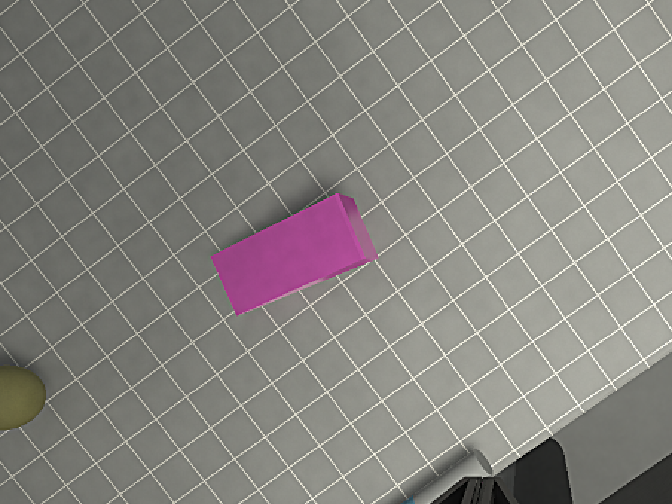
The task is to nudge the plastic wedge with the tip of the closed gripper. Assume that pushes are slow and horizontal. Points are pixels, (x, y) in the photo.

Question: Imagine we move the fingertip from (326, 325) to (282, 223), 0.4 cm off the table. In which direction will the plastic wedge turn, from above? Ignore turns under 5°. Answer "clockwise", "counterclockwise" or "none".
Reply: clockwise
